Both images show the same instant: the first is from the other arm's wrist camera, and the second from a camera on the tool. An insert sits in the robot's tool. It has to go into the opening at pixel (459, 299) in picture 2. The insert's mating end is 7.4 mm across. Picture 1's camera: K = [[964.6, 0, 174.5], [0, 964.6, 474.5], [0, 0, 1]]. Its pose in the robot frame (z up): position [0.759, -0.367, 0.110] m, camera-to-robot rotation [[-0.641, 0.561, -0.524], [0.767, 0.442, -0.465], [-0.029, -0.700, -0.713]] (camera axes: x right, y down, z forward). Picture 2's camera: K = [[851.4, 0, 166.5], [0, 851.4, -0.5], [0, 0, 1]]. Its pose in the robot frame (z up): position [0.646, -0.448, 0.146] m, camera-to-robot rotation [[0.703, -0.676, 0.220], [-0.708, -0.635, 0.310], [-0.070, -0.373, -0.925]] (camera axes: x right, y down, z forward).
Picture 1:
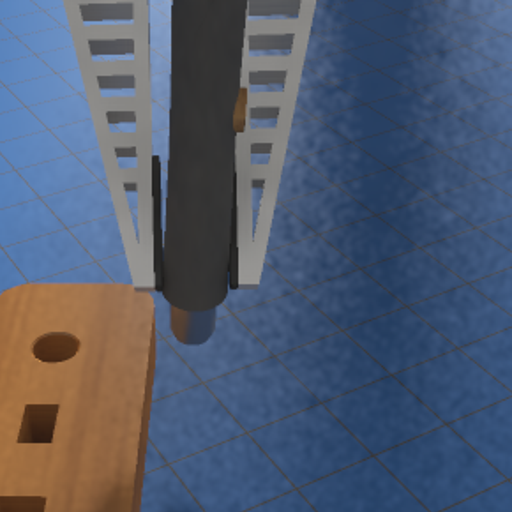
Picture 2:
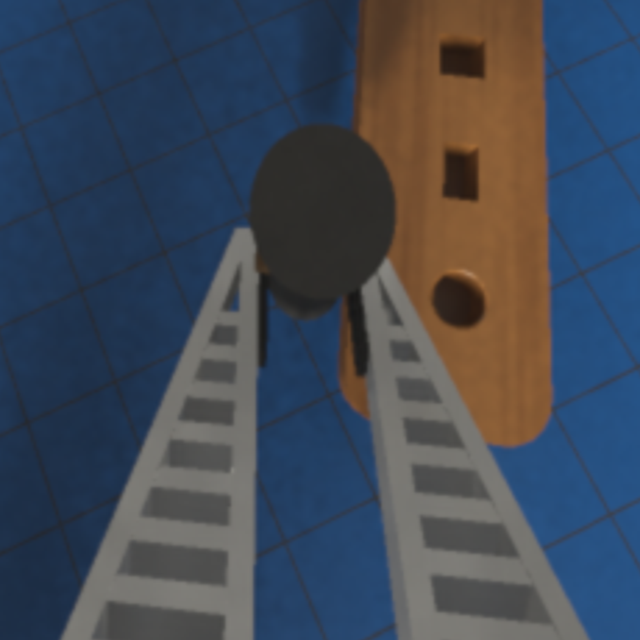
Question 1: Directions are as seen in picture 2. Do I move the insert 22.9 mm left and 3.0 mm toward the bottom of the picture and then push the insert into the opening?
No. That move goes the wrong way. Swing the insert's back end 3.4 deg right, pivoting on its tip. Move the insert 22.9 mm right and 3.0 mm toward the bottom of the picture. Then slide it straight in.
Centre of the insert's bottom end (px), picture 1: (192, 335)
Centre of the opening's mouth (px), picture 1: (55, 346)
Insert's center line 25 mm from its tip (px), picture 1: (199, 197)
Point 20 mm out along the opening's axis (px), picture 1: (40, 243)
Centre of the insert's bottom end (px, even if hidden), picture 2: (303, 277)
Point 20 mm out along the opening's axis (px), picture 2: (498, 291)
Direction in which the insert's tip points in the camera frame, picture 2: [0.13, 0.37, 0.92]
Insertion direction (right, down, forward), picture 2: [0.07, 0.37, 0.93]
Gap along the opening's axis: 2.6 mm
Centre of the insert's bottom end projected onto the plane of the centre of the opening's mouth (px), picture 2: (302, 278)
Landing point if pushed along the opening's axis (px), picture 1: (192, 347)
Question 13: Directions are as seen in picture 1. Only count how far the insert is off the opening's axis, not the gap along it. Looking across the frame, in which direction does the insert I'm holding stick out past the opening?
To the right.
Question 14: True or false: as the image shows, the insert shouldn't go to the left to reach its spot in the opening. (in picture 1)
False
